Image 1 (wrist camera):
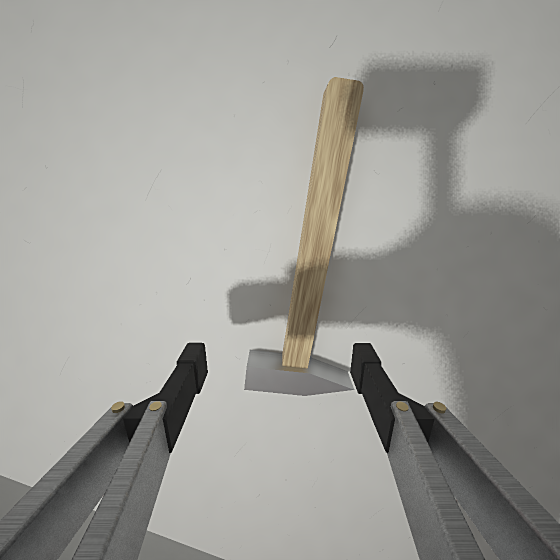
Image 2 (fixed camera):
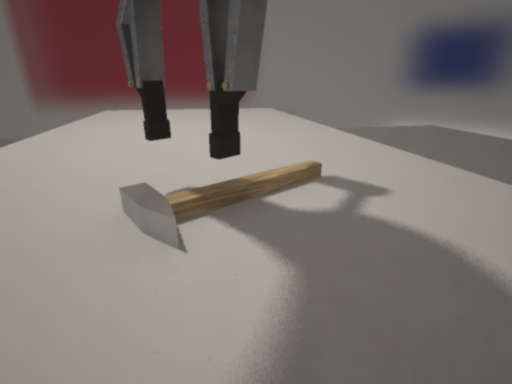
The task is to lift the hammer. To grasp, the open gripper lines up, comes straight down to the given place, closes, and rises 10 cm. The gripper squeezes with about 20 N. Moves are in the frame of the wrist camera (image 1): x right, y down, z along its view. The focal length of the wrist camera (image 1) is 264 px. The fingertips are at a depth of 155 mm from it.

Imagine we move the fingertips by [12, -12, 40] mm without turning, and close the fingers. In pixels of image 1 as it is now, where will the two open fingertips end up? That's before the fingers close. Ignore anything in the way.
[238, 325] and [353, 325]

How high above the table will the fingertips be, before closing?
10 mm

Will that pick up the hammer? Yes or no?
Yes

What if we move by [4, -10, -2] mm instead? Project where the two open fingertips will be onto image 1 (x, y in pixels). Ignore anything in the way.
[212, 342] and [359, 342]

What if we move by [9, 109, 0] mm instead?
[222, 544] and [367, 544]
